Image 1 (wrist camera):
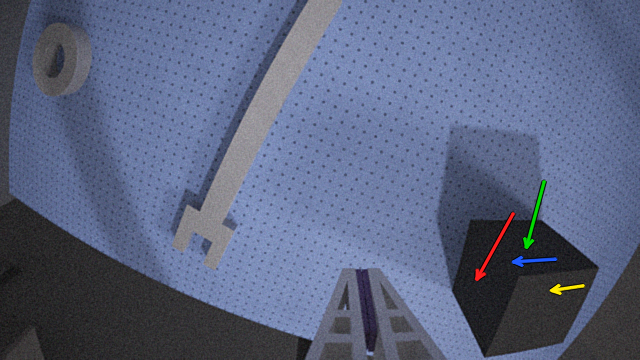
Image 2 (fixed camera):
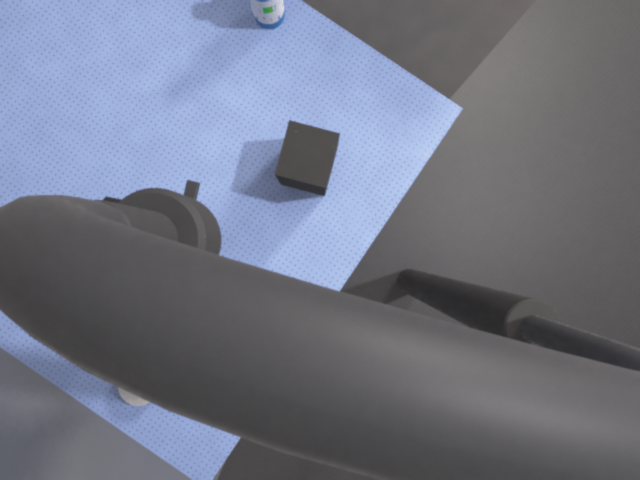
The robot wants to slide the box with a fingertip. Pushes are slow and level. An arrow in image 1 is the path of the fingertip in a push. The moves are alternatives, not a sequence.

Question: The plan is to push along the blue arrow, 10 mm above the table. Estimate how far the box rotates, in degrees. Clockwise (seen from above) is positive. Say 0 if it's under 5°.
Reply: 0

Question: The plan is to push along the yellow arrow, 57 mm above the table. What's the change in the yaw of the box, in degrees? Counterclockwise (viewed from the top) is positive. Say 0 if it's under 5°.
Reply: 0
